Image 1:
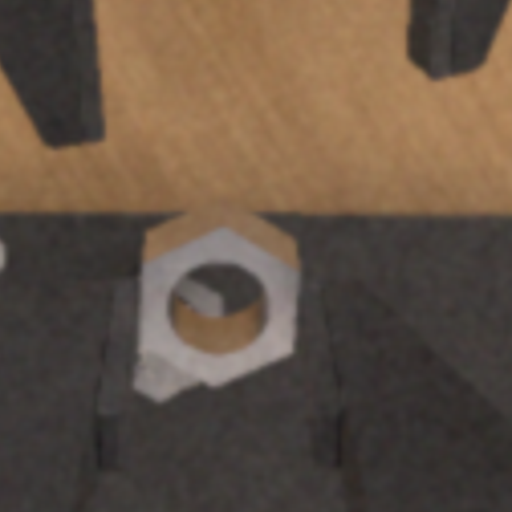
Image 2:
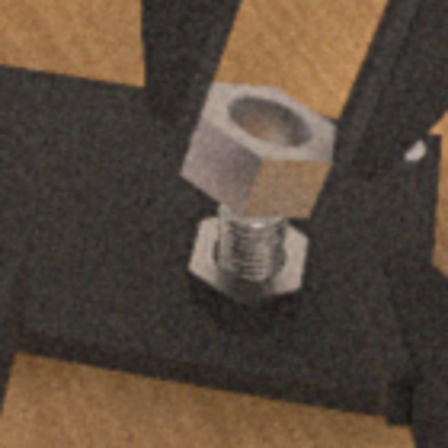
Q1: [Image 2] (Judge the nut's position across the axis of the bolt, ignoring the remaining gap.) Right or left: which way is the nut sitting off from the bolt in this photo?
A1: left
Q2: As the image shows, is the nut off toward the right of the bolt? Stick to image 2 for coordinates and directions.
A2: No
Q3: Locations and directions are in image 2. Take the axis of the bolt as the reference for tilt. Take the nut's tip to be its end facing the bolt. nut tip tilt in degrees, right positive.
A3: -13.4
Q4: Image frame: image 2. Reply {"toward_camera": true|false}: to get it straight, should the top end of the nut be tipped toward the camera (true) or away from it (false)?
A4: {"toward_camera": true}
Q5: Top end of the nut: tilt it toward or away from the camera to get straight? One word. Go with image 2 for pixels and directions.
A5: toward
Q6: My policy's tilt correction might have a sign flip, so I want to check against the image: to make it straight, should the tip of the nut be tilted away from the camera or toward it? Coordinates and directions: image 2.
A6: The tip should be tilted away from the camera.
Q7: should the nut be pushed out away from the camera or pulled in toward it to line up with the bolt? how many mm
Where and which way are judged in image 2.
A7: pushed out away from the camera, 11.8 mm
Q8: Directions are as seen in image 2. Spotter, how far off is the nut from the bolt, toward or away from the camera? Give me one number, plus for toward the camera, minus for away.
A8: +11.8 mm
